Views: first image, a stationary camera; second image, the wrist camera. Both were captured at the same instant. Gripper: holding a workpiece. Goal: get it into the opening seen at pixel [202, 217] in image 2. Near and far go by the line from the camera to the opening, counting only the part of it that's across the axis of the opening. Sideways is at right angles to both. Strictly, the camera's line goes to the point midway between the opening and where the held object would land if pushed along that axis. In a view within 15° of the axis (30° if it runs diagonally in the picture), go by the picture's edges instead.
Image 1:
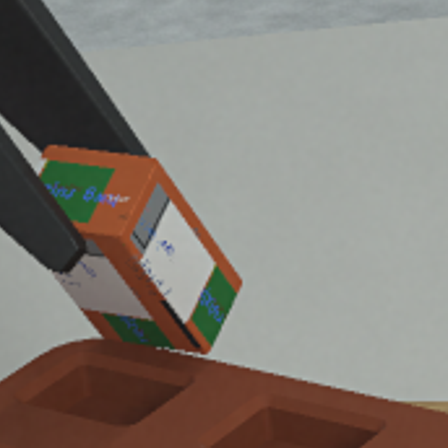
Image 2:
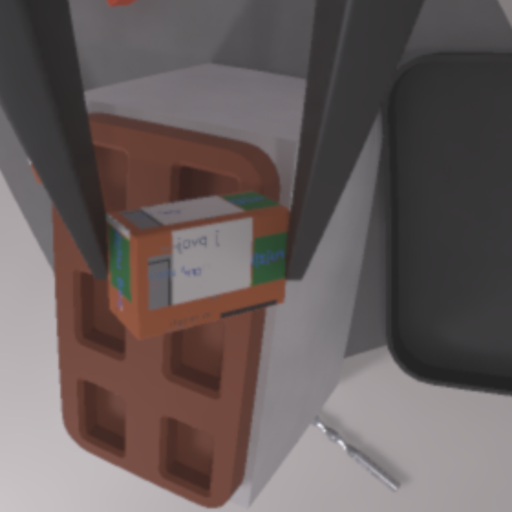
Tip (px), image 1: [172, 309]
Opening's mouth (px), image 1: [103, 388]
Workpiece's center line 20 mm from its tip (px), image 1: [132, 255]
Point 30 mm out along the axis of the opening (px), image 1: [82, 255]
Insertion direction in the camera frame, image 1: [0.09, 0.88, 0.46]
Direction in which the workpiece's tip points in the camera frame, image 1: [0.33, 0.54, 0.78]
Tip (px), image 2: [267, 246]
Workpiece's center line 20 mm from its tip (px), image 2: [204, 259]
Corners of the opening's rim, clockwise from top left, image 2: [176, 166], [236, 180], [228, 269], [172, 251]
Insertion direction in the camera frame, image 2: [0.50, -0.35, 0.79]
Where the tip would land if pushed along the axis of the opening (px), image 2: [277, 238]
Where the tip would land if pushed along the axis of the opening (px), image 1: [176, 337]
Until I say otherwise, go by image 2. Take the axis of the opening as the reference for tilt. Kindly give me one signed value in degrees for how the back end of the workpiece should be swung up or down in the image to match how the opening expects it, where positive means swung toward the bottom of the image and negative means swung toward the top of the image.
+20.0°
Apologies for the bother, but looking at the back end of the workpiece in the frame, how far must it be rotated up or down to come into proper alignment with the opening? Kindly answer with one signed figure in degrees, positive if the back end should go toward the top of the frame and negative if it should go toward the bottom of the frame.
-20.0°
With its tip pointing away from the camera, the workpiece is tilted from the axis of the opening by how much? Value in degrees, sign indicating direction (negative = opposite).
-23.9
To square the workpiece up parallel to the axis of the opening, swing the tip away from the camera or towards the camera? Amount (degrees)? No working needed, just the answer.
23.9 degrees away
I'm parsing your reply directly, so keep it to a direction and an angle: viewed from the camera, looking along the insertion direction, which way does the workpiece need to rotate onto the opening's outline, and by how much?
clockwise 4.2°
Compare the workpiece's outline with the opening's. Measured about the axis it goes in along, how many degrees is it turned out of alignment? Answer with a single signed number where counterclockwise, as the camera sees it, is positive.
+4.2 degrees
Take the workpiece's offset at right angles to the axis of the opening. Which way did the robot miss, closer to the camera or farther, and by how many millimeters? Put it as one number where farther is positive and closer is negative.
-17.6 mm
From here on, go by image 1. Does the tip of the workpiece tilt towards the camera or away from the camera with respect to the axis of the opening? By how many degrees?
24.6 degrees away
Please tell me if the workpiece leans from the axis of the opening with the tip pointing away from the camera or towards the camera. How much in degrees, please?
24.6 degrees away
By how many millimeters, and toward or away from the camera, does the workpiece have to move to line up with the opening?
18.2 mm toward the camera.
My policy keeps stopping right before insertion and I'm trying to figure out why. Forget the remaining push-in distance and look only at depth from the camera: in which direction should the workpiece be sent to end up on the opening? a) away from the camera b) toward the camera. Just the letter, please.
b
